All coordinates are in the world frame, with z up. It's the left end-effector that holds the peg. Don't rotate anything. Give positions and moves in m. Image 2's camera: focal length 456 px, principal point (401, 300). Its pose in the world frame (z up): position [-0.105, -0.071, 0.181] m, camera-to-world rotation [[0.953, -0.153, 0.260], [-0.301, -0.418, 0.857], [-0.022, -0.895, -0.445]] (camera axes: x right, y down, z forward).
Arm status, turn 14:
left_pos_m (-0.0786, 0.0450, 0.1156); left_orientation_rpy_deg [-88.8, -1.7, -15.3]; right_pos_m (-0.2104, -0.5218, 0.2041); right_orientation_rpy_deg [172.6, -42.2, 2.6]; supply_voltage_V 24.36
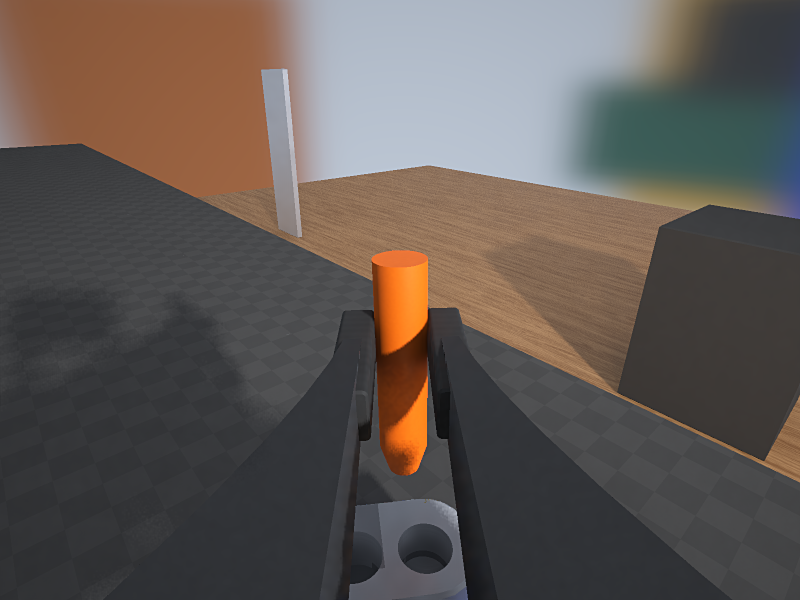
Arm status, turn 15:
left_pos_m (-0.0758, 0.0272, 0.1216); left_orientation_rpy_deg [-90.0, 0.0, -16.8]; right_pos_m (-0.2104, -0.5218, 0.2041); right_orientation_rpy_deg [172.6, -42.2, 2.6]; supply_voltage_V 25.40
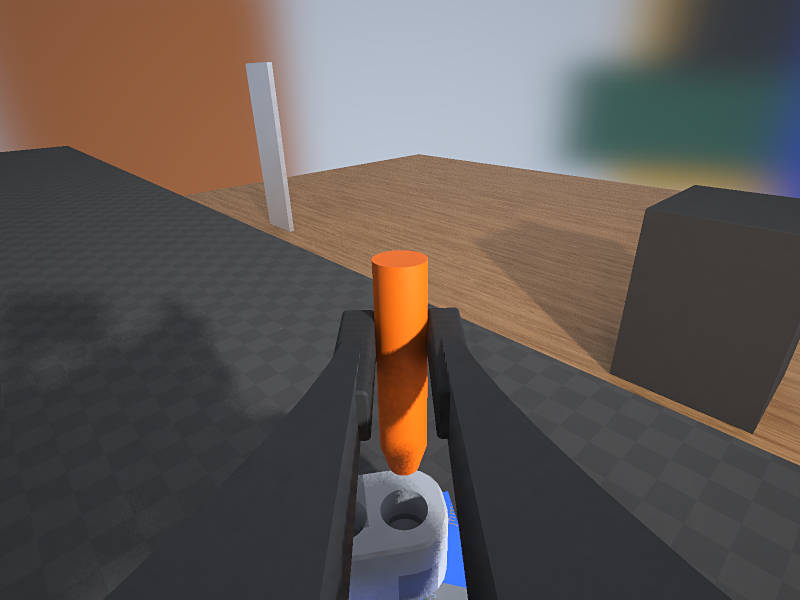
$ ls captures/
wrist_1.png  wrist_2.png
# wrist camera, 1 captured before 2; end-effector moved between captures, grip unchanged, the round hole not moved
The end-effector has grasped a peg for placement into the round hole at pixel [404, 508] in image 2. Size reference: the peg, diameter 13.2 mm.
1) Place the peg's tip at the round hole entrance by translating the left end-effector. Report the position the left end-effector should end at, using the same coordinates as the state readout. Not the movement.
(-0.0749, 0.0312, 0.0981)
